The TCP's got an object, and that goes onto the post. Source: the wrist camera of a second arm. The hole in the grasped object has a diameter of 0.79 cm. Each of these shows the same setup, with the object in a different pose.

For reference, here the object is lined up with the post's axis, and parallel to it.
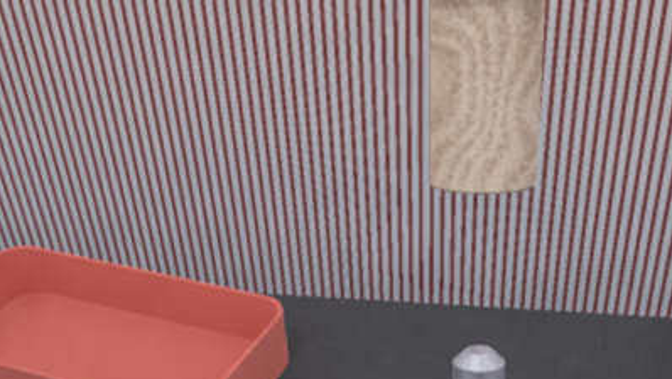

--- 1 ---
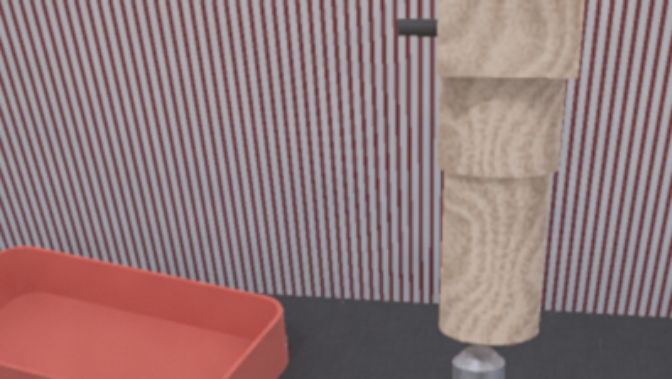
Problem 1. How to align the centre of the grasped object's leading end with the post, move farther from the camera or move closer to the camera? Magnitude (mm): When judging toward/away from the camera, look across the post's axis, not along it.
Closer, 0.6 mm
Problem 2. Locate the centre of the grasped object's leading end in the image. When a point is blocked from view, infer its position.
(488, 329)
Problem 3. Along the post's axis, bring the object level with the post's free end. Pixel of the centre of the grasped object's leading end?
(487, 348)

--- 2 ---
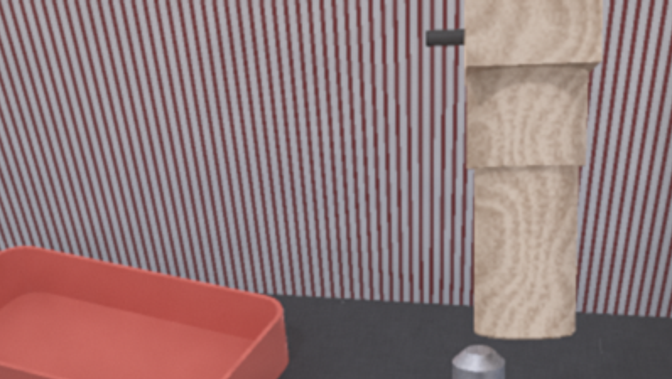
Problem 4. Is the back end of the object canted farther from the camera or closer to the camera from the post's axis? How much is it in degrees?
Farther, 11°
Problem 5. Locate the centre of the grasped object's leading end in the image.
(524, 332)
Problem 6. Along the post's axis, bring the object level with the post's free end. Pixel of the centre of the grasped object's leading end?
(523, 350)

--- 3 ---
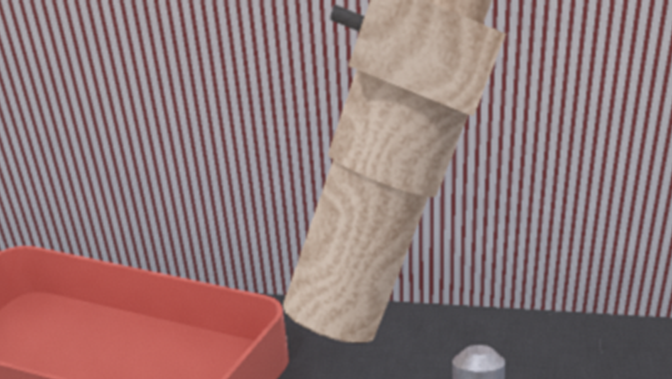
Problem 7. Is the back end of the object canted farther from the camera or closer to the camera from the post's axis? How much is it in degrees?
Farther, 2°
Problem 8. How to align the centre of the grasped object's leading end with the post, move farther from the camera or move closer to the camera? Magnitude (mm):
Closer, 4.1 mm
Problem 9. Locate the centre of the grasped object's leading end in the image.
(328, 322)
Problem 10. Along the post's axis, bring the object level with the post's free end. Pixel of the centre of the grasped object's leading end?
(329, 342)

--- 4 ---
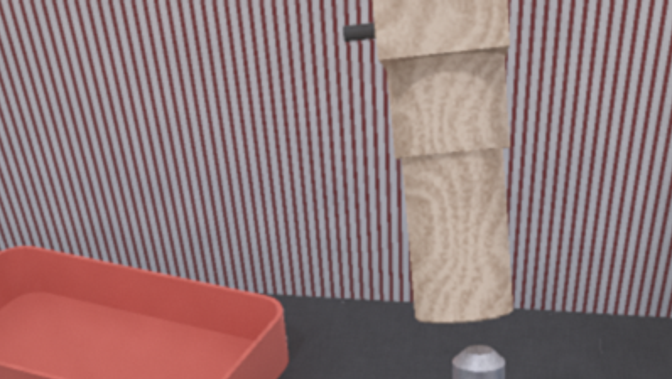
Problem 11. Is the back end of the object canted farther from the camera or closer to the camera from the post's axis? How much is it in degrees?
Farther, 9°
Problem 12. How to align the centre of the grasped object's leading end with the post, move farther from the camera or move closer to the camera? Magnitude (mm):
Closer, 3.0 mm
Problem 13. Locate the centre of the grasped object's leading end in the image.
(464, 315)
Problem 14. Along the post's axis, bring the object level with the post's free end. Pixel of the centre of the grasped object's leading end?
(463, 342)

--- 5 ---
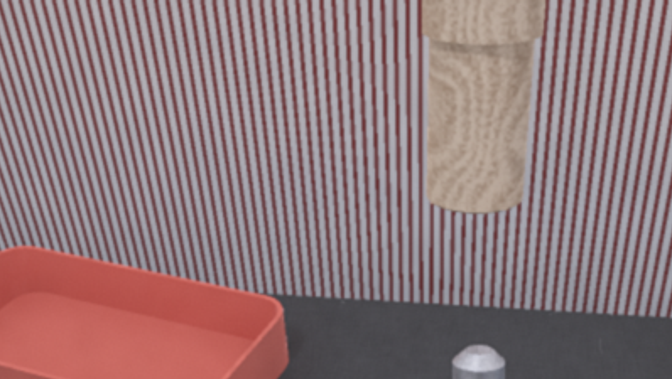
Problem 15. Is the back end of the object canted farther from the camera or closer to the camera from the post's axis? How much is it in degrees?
Closer, 9°
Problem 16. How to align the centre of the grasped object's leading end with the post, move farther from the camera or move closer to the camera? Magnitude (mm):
Closer, 11.1 mm
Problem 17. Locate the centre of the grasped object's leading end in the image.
(474, 197)
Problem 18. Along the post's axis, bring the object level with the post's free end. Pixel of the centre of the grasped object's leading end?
(471, 324)

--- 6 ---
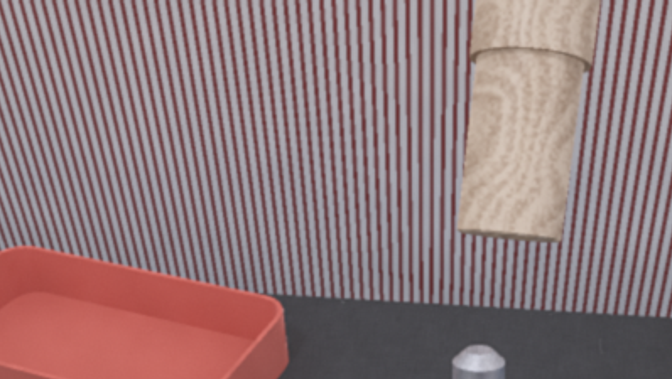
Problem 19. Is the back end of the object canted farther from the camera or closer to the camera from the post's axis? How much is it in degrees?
Farther, 16°
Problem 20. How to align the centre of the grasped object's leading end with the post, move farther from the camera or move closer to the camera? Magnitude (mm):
Farther, 0.4 mm
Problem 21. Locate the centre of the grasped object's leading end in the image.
(508, 237)
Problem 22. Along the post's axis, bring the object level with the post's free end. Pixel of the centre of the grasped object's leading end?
(504, 351)
